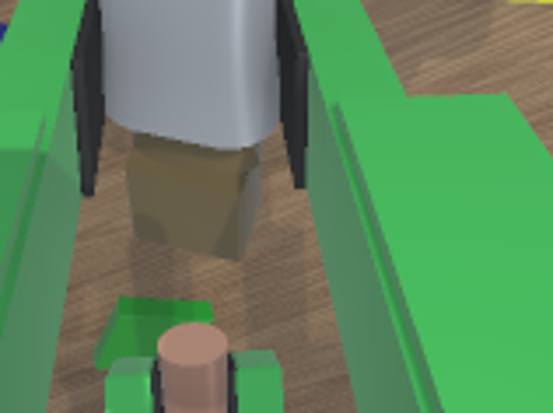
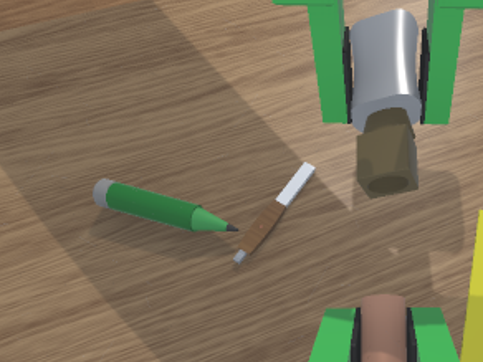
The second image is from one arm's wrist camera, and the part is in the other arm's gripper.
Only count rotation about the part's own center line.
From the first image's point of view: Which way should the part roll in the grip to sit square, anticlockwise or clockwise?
Anticlockwise

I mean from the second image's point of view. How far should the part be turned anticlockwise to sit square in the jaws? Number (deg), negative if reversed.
-19

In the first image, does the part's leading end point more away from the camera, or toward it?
Away
